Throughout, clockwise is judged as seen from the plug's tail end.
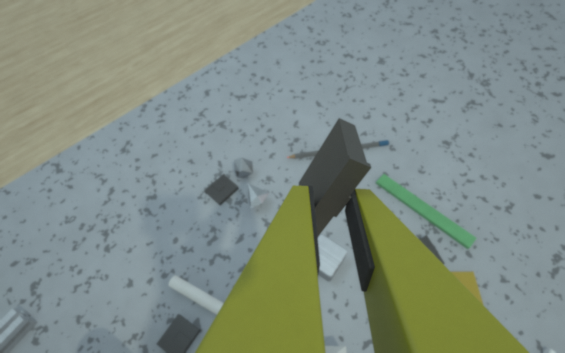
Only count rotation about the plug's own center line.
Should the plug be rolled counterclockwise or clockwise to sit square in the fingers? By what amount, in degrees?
Counterclockwise, 22 deg
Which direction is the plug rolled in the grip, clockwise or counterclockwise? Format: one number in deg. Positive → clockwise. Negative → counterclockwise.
22
